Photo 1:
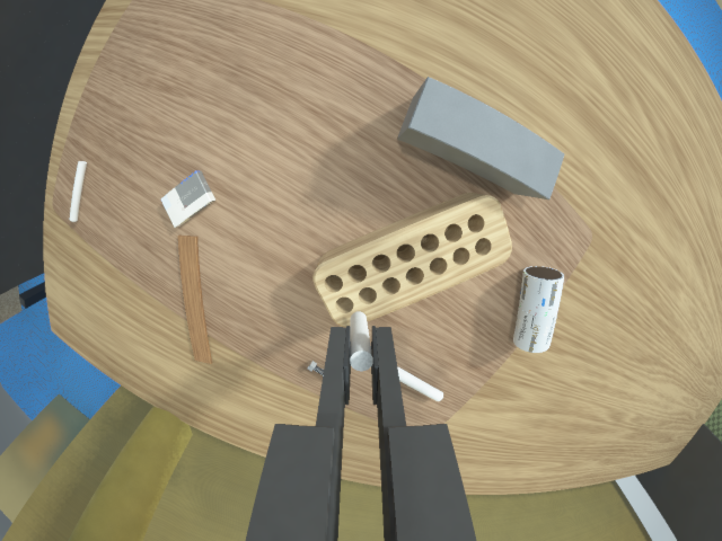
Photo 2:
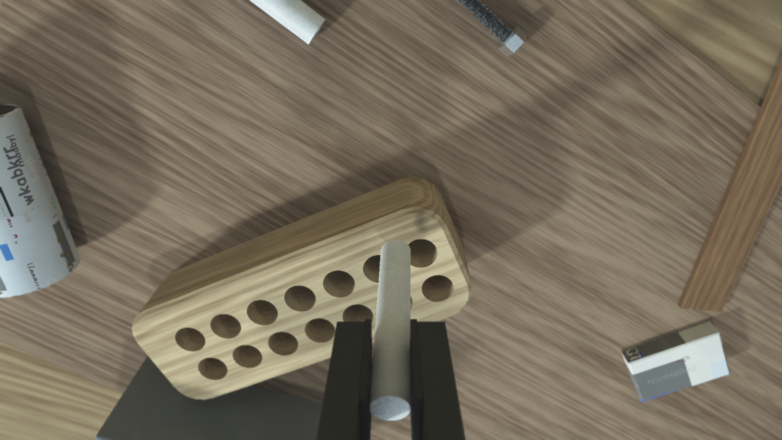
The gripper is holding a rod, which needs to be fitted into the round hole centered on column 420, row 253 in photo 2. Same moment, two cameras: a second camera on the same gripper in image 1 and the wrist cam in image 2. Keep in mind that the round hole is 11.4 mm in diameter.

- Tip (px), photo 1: (358, 319)
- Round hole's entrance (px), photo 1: (344, 305)
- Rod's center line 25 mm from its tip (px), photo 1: (359, 333)
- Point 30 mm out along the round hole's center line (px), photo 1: (342, 328)
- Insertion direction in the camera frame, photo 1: [-0.01, -0.31, 0.95]
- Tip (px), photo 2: (395, 251)
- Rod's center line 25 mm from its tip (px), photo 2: (393, 307)
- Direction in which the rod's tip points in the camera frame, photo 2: [0.03, -0.59, 0.81]
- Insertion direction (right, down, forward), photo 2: [0.01, -0.44, 0.90]
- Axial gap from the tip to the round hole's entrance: 8.1 mm
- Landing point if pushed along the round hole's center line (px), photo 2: (395, 239)
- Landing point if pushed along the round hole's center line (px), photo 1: (358, 313)

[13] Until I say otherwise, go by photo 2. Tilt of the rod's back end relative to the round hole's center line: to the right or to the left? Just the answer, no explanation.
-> Left

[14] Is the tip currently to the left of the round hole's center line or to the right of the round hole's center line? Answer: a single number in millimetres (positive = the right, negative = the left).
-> -8.3

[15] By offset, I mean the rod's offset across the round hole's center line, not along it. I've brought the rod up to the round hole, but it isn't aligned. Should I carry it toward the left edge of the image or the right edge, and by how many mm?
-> The right edge, 8.3 mm

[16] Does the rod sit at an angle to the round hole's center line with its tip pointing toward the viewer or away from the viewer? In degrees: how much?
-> 9.7 degrees toward

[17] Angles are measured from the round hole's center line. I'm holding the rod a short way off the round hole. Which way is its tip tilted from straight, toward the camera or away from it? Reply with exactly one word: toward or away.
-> toward

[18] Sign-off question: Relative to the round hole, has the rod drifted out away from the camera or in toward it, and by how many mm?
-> In toward the camera, 6.0 mm

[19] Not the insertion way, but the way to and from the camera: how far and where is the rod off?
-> 6.0 mm too close to the camera

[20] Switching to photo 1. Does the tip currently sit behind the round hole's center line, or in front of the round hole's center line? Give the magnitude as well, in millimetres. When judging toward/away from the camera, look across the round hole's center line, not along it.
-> 5.1 mm behind

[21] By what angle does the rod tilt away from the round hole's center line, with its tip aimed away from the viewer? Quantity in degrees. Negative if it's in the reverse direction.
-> +9.8

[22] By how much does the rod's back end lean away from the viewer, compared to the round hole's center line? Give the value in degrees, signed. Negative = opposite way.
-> -9.8
